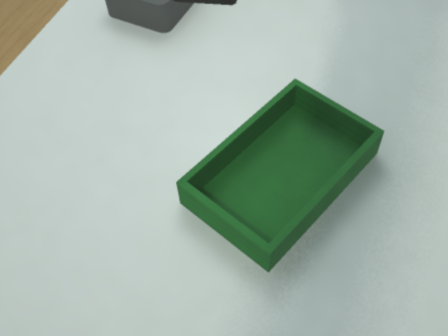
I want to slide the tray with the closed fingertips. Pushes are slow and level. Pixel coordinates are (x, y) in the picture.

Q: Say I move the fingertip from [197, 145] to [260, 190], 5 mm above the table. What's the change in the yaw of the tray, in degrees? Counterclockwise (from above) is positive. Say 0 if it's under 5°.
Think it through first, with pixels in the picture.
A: In the picture, it goes mostly right.
The center of mass is at [282, 170].
The push's line passes below the center of mass.
Pushing right, below the center of mass, turns it counterclockwise.
Answer: 30
